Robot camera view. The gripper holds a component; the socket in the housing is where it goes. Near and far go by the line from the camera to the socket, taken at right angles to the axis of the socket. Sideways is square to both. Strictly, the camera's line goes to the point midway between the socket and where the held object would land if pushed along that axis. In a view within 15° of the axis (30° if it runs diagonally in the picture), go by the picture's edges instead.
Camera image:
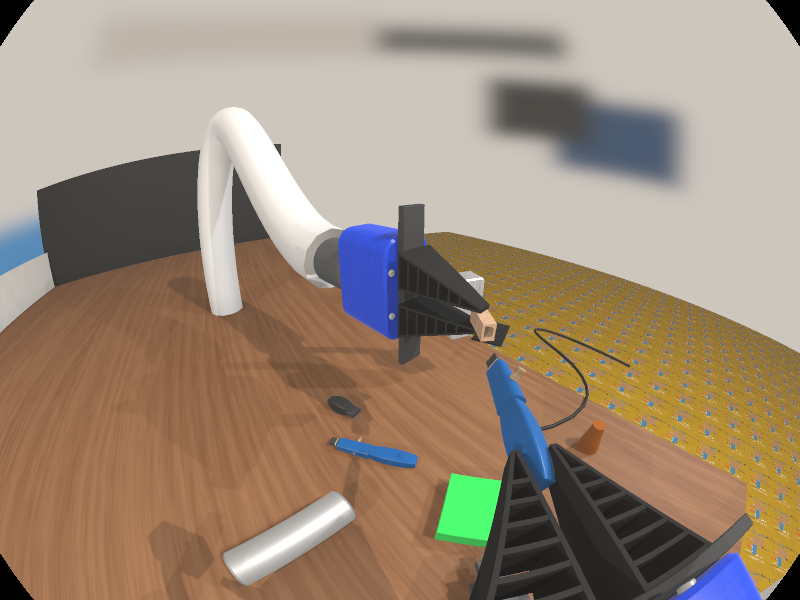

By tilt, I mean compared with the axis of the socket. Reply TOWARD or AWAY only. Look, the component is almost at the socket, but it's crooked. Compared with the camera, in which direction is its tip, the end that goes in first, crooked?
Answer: AWAY

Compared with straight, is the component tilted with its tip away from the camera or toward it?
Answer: It's tilted with its tip away from the camera.

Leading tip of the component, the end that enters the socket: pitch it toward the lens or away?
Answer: Toward the lens

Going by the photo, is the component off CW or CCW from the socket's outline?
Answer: It's off 31° CW.

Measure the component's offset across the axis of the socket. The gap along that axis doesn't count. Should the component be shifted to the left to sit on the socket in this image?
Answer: No

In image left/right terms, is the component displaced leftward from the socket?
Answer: Yes

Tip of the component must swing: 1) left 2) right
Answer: 1
